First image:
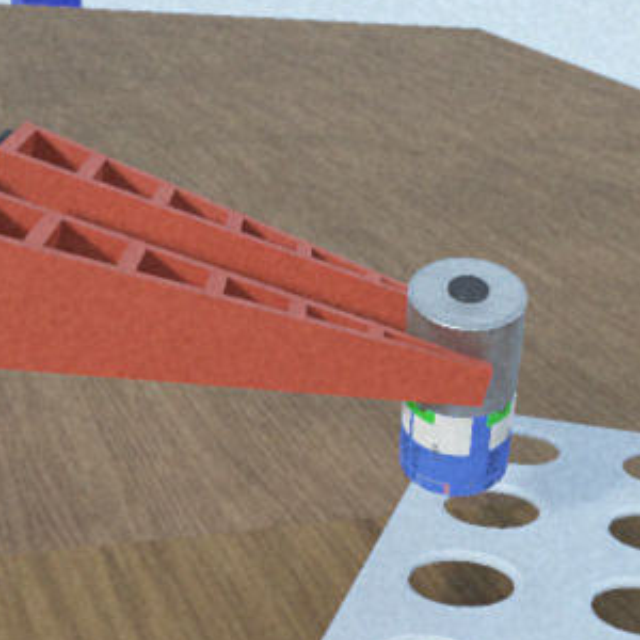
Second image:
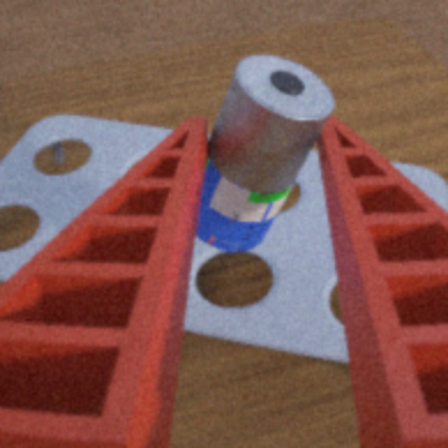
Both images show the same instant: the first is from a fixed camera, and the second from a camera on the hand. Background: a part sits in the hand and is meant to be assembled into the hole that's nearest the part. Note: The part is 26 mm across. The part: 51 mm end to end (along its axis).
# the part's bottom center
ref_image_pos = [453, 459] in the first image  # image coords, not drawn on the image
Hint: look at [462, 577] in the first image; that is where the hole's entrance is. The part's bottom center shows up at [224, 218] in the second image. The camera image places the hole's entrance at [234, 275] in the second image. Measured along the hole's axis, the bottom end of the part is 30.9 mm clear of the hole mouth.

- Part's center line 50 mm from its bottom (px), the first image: [468, 291]
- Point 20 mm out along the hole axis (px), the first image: [468, 503]
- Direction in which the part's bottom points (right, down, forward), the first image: [-0.11, 0.73, 0.67]
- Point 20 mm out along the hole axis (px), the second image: [231, 233]
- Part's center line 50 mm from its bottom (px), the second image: [286, 84]
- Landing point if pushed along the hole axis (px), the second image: [229, 285]
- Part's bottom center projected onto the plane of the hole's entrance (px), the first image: [443, 574]
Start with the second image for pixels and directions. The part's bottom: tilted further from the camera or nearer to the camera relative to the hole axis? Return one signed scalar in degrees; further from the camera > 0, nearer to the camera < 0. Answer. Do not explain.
+3.7
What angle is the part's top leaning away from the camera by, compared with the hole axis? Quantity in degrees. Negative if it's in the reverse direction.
-3.7
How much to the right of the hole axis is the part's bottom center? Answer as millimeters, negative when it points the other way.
-1.8
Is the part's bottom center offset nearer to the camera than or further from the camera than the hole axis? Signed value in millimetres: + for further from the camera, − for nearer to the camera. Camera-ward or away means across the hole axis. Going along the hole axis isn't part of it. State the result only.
-4.3
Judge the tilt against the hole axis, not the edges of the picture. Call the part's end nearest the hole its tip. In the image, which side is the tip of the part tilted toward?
Left
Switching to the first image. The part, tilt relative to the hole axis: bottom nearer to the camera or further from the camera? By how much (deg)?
Further, 20.3°
